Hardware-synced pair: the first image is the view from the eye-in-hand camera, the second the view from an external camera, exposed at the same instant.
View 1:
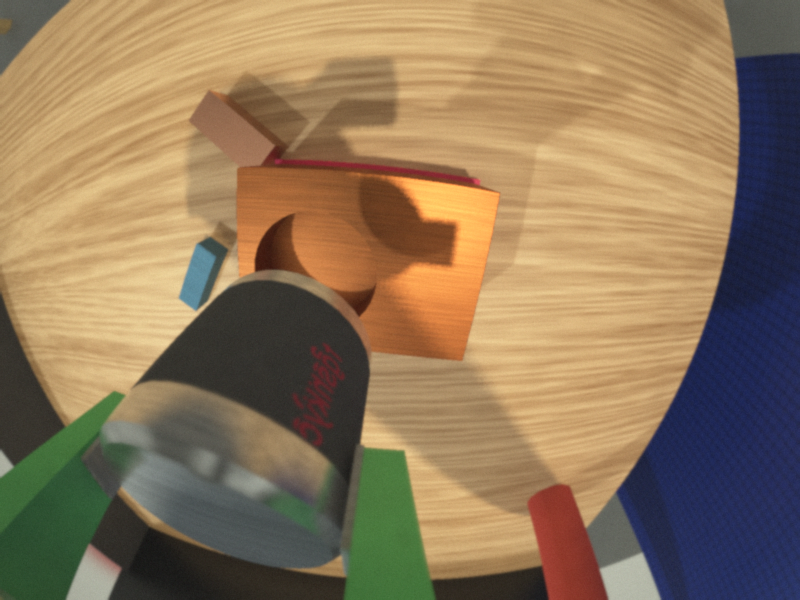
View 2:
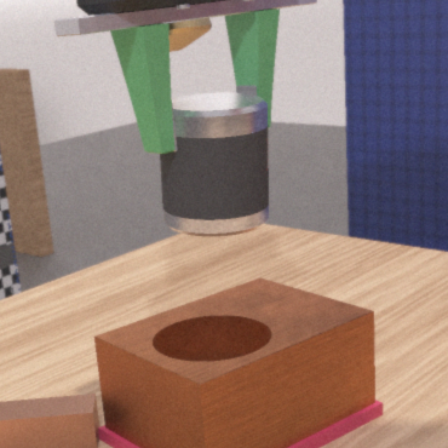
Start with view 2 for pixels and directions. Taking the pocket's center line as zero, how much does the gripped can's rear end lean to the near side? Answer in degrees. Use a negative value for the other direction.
2

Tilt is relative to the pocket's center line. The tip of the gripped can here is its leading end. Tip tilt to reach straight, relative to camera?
2° toward the camera.

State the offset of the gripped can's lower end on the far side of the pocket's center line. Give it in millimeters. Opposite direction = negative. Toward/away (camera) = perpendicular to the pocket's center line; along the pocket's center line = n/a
4.3

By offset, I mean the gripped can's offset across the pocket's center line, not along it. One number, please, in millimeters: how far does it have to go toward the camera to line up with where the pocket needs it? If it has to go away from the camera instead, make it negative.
+4.3 mm
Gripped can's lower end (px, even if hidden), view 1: [289, 345]
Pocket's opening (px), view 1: [312, 275]
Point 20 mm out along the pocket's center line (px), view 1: [297, 295]
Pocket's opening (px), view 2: [211, 337]
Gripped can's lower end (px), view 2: [216, 221]
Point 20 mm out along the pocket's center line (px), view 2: [208, 293]
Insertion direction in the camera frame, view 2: [0.08, 0.94, 0.33]
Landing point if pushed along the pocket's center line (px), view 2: [224, 332]
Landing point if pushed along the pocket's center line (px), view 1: [329, 277]
